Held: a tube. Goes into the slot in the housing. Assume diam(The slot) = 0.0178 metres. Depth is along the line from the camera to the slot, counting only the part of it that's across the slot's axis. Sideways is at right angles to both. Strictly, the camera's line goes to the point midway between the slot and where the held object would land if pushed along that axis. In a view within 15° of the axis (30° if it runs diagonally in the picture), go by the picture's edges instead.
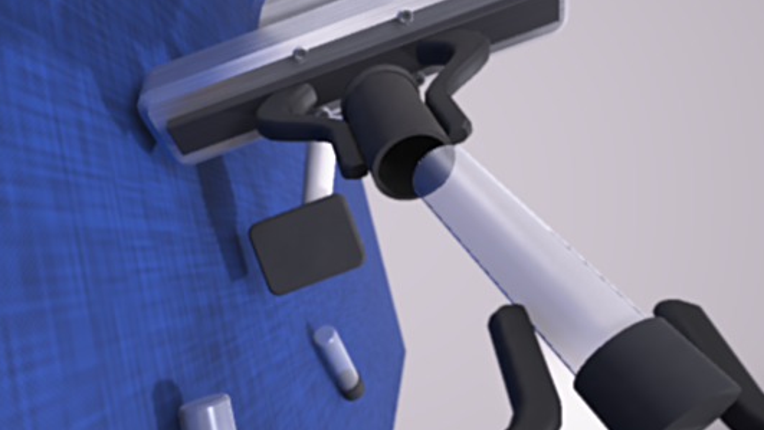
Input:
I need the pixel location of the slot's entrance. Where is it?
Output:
(414, 166)

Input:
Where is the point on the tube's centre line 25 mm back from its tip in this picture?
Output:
(503, 237)

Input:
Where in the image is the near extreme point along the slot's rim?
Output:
(398, 140)

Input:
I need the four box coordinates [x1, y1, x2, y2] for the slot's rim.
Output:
[378, 134, 449, 196]

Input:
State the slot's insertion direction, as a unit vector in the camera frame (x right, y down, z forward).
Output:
[-0.19, -0.61, 0.77]

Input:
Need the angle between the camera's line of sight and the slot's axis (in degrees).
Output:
39.4

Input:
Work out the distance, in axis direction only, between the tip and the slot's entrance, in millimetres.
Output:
2

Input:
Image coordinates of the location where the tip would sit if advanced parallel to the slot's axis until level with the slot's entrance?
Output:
(434, 164)

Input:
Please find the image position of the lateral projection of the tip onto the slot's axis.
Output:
(417, 172)

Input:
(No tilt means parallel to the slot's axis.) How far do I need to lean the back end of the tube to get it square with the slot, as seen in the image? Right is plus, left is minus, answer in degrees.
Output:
-10.0°

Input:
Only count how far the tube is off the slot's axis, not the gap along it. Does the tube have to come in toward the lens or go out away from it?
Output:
in

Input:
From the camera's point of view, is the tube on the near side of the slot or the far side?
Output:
The far side.

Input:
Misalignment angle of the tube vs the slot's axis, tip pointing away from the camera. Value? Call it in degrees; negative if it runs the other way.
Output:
-5.8

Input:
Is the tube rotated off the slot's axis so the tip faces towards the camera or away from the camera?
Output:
Towards

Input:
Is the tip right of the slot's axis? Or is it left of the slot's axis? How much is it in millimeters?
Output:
4 mm right

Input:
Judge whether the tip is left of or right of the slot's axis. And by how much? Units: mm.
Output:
4 mm right

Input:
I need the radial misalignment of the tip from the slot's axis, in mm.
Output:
5
